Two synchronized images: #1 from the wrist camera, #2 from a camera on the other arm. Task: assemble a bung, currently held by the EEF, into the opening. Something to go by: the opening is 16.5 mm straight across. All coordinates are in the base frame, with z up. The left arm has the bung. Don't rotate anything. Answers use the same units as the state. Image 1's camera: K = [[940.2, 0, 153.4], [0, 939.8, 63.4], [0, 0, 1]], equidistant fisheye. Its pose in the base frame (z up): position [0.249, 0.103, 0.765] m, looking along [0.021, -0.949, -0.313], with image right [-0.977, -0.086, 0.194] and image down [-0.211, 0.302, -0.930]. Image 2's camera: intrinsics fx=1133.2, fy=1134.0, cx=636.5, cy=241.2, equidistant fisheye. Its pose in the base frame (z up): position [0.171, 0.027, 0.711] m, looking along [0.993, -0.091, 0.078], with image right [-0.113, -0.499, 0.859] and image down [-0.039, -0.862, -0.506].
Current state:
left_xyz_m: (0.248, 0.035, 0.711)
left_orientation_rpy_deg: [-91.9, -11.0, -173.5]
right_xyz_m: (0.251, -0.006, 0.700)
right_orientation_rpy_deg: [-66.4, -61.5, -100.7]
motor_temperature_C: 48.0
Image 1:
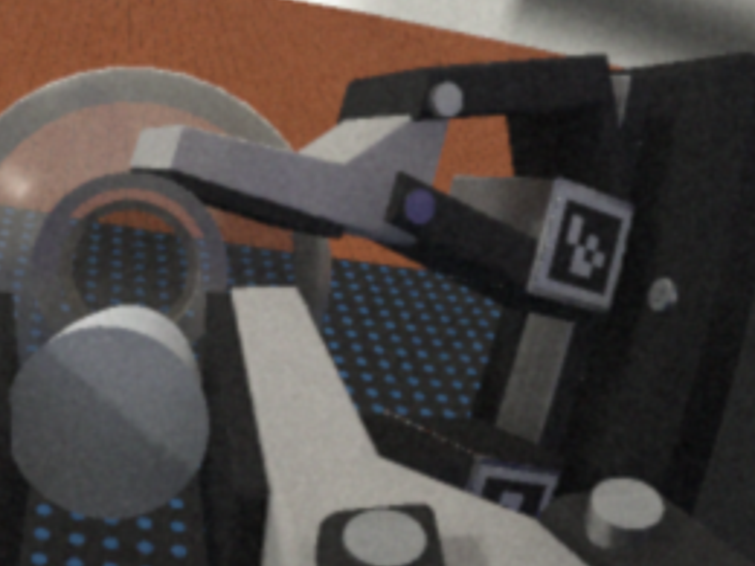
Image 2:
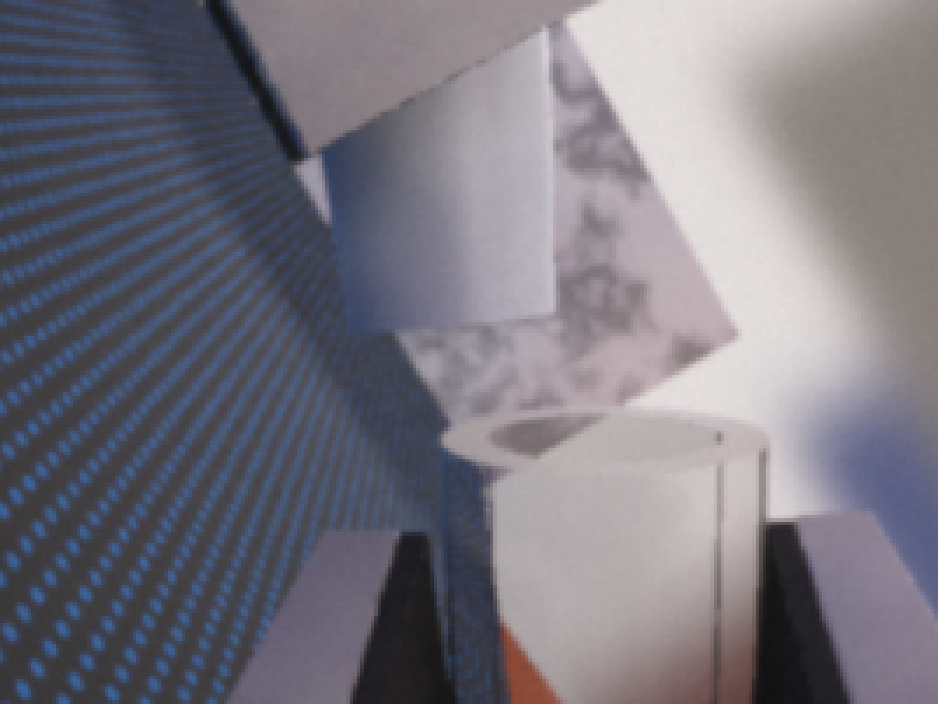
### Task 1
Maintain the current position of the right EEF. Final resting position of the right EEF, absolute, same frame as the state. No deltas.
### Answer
(0.251, -0.006, 0.700)

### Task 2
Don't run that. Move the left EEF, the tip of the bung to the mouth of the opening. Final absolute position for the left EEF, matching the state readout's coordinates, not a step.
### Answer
(0.250, 0.023, 0.716)
